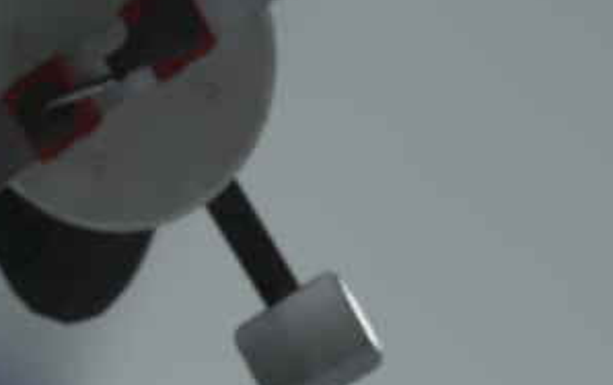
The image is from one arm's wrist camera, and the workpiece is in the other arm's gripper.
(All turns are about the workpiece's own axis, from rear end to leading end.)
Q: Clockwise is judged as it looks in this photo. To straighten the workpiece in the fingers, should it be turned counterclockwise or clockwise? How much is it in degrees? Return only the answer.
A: Counterclockwise, 14°
